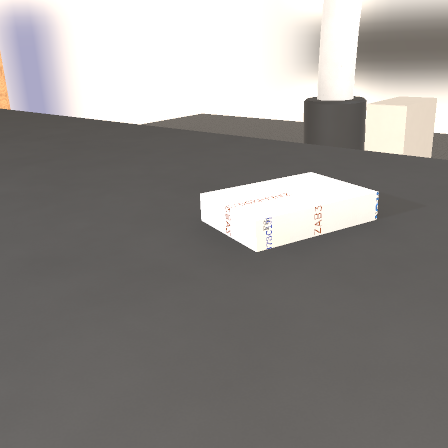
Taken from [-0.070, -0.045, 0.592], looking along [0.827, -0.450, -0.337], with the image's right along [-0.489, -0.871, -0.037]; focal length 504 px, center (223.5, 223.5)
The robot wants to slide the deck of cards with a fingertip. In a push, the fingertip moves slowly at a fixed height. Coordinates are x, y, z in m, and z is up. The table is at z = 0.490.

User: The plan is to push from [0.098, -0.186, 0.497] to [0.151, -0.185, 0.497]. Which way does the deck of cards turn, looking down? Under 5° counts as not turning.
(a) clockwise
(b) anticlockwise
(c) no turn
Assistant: a
